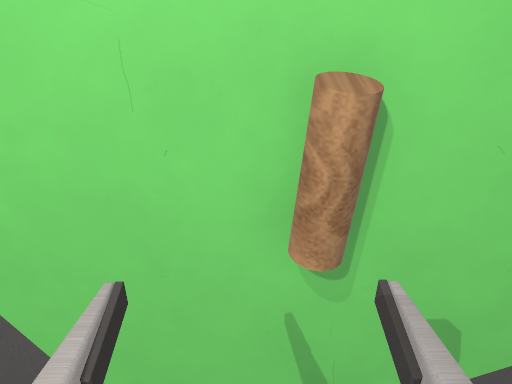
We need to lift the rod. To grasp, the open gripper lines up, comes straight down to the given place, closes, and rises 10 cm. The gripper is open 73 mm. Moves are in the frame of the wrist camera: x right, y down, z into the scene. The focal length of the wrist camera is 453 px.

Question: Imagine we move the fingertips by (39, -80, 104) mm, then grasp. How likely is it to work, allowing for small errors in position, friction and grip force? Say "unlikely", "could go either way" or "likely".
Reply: likely

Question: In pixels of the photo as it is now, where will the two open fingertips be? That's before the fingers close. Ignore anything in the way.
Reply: (258, 94) and (398, 94)

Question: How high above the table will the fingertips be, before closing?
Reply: 10 mm

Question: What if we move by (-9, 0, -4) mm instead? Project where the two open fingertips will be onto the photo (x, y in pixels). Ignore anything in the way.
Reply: (91, 294) and (348, 293)

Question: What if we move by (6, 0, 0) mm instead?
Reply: (147, 291) and (396, 290)
